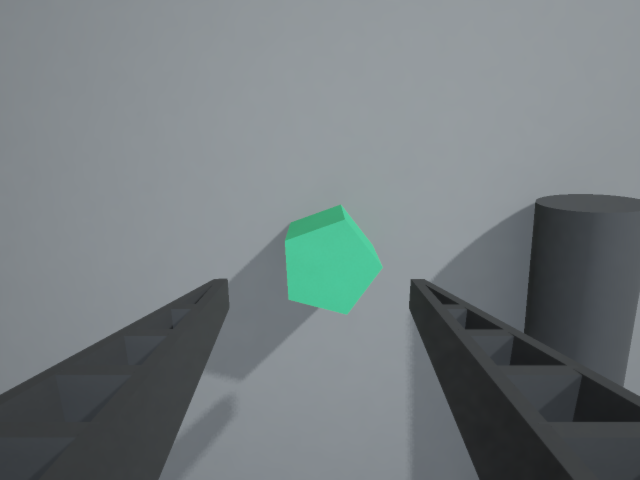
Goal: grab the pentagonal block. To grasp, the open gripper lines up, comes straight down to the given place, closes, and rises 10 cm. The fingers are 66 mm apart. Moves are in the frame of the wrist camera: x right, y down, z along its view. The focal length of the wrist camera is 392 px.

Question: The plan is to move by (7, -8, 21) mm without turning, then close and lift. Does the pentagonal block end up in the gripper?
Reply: Yes

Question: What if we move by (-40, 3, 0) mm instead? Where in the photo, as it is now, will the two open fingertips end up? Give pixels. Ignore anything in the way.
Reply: (118, 302) and (299, 302)

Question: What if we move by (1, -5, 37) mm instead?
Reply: (249, 270) and (393, 270)
